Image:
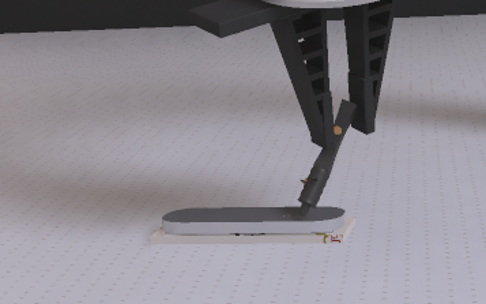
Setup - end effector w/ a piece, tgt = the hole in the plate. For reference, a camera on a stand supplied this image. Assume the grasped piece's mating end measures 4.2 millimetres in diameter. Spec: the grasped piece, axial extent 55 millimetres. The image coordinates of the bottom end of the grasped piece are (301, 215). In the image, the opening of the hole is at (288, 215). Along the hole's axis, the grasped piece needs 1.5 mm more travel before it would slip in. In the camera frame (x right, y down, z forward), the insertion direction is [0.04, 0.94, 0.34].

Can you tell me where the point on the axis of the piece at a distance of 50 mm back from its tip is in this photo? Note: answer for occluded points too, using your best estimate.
(346, 113)

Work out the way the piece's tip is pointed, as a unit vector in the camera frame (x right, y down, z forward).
[-0.40, 0.92, -0.04]

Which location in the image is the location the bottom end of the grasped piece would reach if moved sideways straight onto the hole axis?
(287, 212)

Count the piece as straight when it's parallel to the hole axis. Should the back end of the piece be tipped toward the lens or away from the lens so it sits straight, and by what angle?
Toward the lens, 22°

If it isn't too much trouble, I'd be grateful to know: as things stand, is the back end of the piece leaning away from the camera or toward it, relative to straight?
Away

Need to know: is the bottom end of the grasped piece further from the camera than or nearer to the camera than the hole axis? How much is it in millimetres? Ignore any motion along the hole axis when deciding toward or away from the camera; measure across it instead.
Unclear from this view: somewhere between 16.0 mm nearer and 3.0 mm nearer. A closer look or another angle would help.

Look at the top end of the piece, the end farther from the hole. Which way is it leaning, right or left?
Right

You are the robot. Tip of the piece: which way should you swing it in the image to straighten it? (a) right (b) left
a

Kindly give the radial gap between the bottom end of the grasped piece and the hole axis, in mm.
10.4 mm

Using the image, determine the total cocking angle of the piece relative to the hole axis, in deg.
34°
